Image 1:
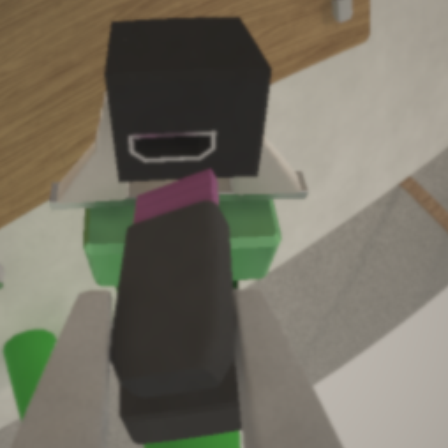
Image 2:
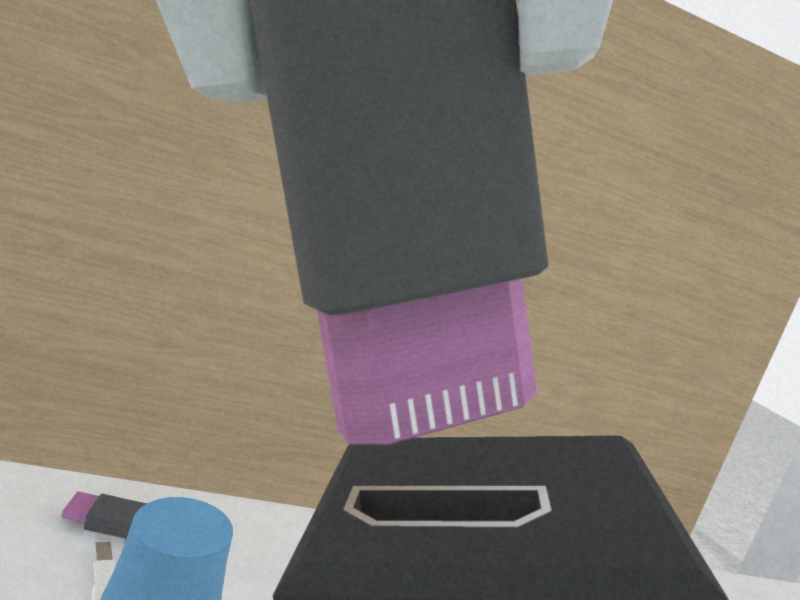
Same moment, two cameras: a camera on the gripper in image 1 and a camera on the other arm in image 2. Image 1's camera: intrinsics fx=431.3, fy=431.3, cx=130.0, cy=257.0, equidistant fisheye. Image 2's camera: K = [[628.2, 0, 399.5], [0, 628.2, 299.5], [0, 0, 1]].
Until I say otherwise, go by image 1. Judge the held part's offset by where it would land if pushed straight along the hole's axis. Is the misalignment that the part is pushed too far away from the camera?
Yes

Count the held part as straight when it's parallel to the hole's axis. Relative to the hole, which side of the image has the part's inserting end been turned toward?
Right

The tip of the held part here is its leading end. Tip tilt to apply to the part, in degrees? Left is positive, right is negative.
+5°

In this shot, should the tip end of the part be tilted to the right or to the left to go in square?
It should be tilted to the left.

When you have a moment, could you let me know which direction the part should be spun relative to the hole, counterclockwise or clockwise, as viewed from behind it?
Clockwise
